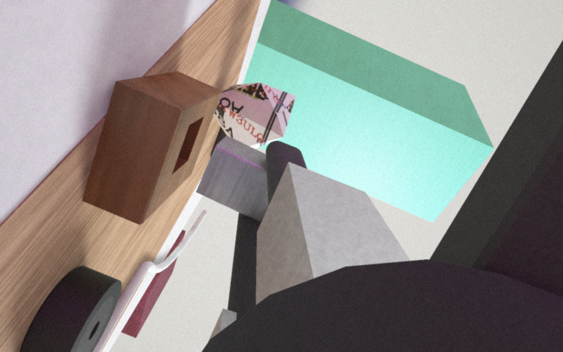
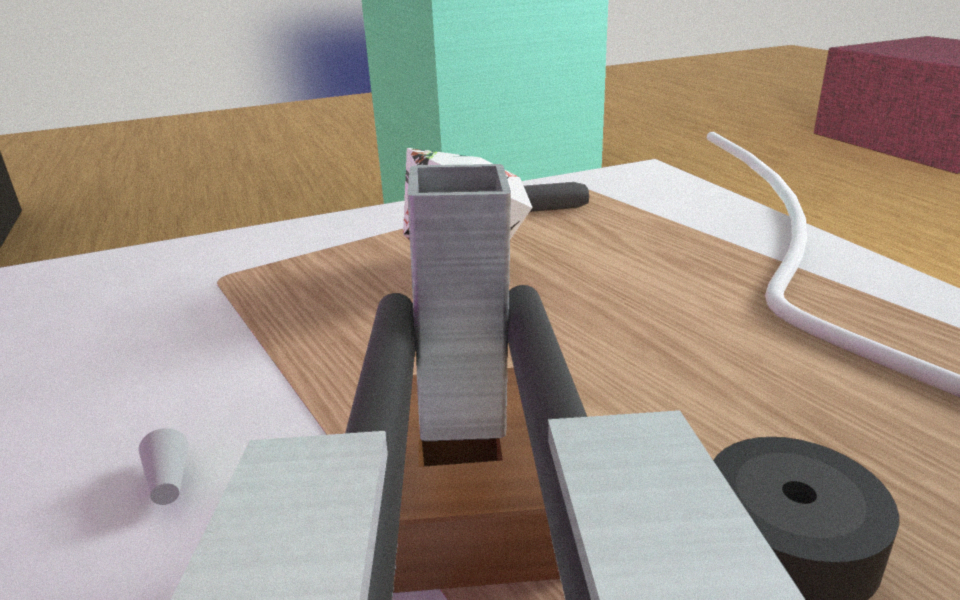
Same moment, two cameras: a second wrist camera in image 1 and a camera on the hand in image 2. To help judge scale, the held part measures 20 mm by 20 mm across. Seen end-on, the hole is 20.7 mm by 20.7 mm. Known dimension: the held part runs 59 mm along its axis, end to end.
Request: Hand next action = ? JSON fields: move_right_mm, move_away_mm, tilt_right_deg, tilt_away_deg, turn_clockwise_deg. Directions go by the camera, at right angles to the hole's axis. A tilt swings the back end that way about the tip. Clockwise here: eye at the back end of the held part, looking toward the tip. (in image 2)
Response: {"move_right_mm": -1.1, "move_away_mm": 5.9, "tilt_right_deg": -2, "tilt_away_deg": 0, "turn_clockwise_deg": -1}

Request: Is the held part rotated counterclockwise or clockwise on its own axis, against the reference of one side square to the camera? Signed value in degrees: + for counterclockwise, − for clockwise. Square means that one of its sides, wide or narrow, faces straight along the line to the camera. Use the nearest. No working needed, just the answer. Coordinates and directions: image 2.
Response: 1

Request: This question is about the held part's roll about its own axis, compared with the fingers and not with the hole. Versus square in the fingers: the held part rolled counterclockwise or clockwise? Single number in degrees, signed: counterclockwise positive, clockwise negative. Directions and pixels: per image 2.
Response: 0
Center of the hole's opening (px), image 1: (188, 144)
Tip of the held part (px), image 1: (212, 162)
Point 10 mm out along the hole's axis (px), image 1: (212, 154)
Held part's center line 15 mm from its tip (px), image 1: (247, 179)
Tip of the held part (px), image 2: (461, 412)
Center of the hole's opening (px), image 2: (459, 437)
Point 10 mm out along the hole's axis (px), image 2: (456, 405)
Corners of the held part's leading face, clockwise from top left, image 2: (421, 390), (499, 387), (506, 437), (419, 440)
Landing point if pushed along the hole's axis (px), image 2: (464, 451)
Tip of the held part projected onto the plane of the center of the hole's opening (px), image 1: (183, 150)
